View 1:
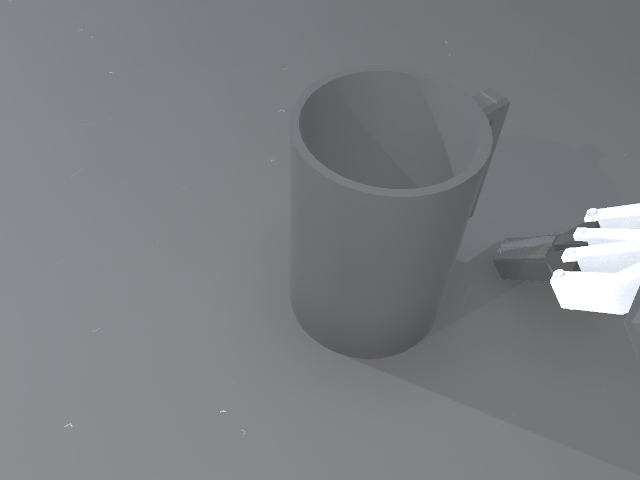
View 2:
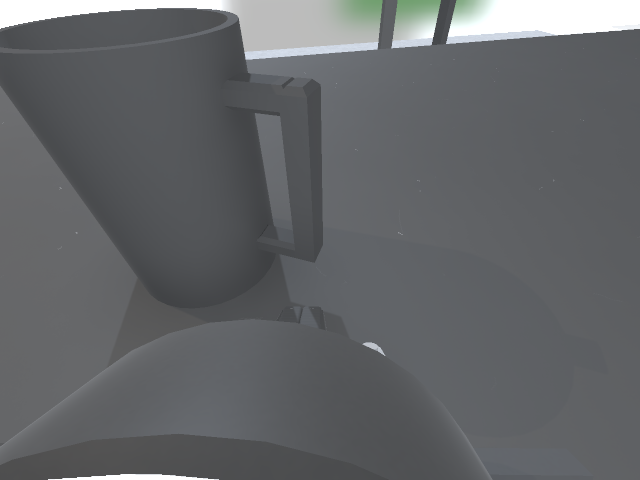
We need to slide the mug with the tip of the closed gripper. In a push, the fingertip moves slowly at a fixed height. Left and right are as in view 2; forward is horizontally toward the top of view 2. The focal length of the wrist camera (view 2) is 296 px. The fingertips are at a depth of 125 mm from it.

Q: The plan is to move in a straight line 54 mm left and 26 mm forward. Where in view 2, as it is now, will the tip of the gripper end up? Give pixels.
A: (194, 277)

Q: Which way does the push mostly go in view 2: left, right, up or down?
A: left

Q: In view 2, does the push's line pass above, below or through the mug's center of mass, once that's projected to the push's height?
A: Below it

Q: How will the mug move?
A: It slides, and turns clockwise by about 30° (seen from above).

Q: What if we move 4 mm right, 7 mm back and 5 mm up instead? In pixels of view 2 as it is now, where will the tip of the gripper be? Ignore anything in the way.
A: (310, 333)

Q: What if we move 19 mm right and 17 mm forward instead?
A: (345, 290)
